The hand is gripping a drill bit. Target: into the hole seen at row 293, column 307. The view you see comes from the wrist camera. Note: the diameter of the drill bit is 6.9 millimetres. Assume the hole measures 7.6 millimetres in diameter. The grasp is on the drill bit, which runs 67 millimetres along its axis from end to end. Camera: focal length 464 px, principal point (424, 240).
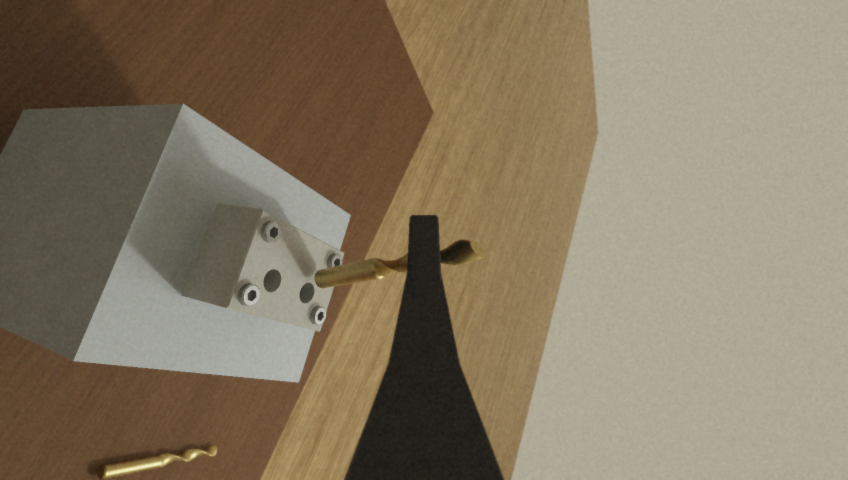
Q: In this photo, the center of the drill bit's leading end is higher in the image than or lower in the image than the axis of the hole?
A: higher
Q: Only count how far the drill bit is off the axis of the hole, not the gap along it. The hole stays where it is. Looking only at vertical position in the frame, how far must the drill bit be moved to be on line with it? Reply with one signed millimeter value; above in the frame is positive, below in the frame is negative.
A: -5.9 mm
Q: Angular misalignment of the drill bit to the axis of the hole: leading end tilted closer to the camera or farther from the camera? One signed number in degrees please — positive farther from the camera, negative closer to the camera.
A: +14.6
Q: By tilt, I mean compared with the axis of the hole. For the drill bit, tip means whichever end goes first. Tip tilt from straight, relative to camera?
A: 14.6° away from the camera.
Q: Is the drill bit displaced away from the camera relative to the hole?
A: Yes
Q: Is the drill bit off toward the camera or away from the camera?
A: away from the camera
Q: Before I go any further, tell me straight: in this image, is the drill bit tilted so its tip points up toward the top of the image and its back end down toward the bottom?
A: No
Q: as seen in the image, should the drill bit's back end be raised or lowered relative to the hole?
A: it should be lowered.
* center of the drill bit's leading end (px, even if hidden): (321, 279)
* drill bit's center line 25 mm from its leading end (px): (368, 269)
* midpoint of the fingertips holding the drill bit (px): (423, 250)
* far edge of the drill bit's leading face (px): (327, 280)
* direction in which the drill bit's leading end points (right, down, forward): [-0.76, 0.17, 0.63]
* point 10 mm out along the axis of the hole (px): (328, 297)
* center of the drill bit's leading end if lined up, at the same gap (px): (313, 294)
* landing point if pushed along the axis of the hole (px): (314, 277)
